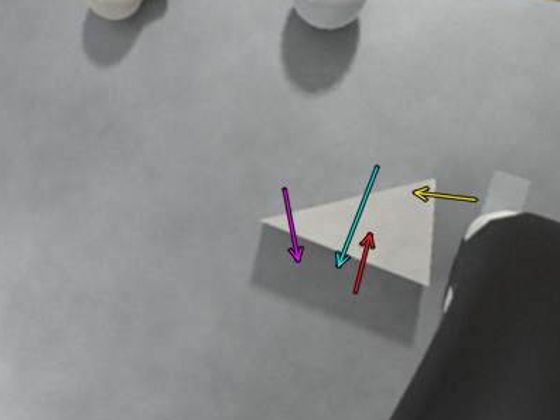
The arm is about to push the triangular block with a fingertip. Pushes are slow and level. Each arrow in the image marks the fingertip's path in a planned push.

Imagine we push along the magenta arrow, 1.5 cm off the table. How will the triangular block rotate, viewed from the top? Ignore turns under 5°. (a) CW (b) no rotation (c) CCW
c
